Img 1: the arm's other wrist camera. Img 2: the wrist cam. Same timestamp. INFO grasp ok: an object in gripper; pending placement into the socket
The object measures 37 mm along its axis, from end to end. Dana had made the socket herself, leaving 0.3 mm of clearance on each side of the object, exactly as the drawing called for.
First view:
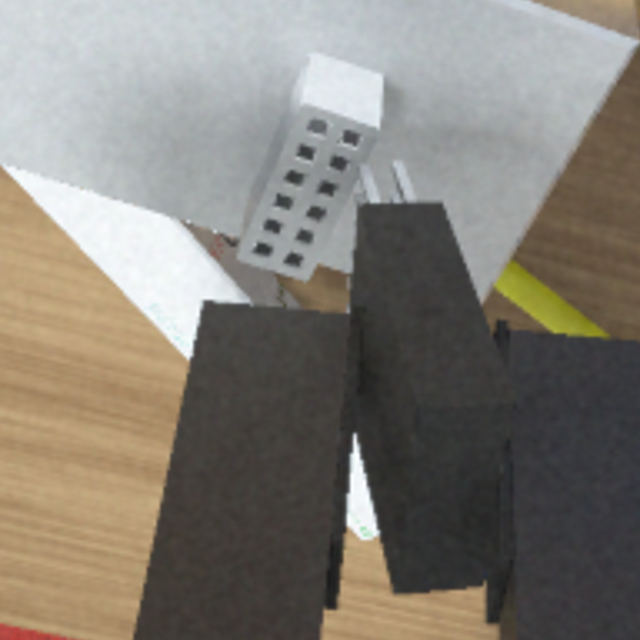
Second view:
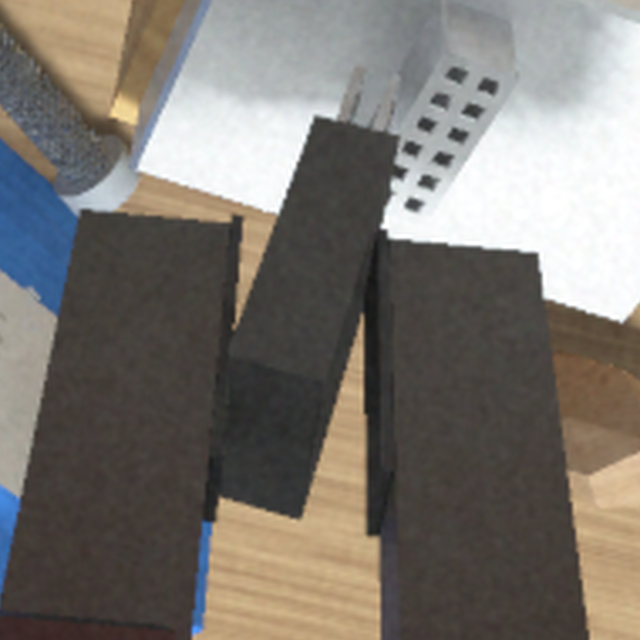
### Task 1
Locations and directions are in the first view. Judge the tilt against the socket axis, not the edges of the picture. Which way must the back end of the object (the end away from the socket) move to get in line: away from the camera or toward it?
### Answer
Away from the camera

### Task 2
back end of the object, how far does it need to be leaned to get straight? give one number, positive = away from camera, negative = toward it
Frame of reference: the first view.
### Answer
+6°

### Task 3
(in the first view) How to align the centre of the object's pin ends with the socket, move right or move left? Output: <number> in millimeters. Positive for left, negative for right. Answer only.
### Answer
7

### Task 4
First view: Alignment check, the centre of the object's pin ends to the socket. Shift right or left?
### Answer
Left

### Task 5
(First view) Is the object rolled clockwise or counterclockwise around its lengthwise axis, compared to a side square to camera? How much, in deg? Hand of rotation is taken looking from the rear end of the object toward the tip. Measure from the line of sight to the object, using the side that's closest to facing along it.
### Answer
Clockwise, 18°

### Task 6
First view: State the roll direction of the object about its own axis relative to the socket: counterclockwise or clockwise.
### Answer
Counterclockwise

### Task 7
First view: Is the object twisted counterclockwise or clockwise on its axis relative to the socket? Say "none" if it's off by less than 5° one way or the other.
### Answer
Counterclockwise

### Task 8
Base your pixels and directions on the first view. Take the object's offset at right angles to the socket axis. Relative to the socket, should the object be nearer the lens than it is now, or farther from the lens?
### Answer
Nearer
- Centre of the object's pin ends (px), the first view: [373, 238]
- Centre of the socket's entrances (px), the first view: [305, 196]
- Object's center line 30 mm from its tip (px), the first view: [434, 443]
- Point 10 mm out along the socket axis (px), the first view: [296, 262]
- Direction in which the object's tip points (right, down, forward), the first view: [-0.18, -0.58, 0.80]
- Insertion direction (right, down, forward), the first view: [0.04, -0.65, 0.76]
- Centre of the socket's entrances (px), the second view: [434, 143]
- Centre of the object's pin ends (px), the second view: [366, 136]
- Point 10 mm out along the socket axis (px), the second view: [438, 210]
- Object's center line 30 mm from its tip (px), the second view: [288, 374]
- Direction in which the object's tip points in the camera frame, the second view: [0.27, -0.68, 0.68]
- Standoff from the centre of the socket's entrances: 3 mm
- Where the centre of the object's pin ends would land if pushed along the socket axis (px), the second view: [366, 119]
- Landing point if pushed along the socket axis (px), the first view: [374, 221]
